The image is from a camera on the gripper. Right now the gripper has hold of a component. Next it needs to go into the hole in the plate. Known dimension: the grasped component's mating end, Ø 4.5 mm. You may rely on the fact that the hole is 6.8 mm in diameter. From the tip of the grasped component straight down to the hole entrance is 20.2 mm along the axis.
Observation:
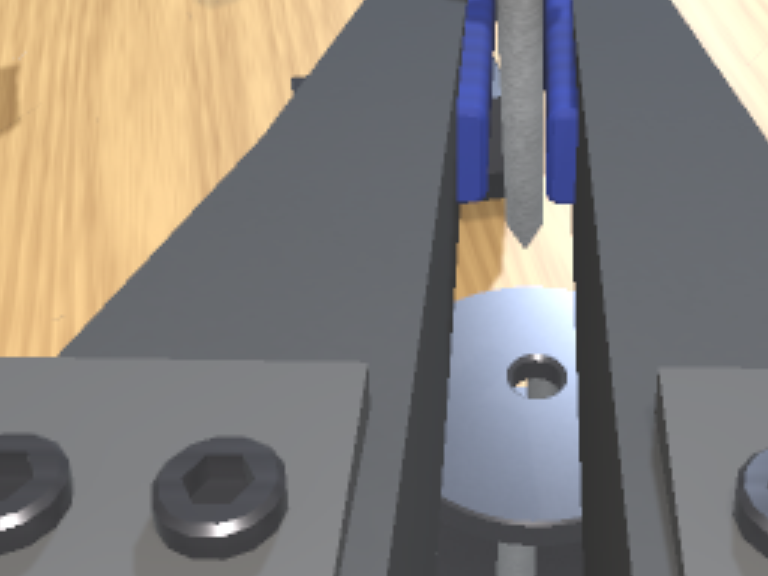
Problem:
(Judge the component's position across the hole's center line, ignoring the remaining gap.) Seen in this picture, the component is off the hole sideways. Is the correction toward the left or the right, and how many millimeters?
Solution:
Toward the right, 2.1 mm

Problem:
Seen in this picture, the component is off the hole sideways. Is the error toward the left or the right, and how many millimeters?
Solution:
Toward the left, 2.1 mm

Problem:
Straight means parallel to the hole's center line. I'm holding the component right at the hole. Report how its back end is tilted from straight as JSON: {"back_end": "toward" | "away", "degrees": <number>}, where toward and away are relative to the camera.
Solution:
{"back_end": "toward", "degrees": 20}

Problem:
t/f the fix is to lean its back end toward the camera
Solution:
false

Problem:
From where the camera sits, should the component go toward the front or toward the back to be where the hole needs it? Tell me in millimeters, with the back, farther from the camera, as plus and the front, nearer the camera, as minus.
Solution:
-2.8 mm

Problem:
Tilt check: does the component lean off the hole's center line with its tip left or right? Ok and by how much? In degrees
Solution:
1 deg right

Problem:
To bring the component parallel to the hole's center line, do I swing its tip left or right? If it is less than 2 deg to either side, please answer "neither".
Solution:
neither
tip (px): (525, 246)
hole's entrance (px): (536, 376)
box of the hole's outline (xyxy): [511, 357, 562, 395]
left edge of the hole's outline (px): (511, 375)
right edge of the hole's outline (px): (562, 377)
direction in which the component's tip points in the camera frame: [0.01, 0.58, 0.81]
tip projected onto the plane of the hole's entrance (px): (521, 359)
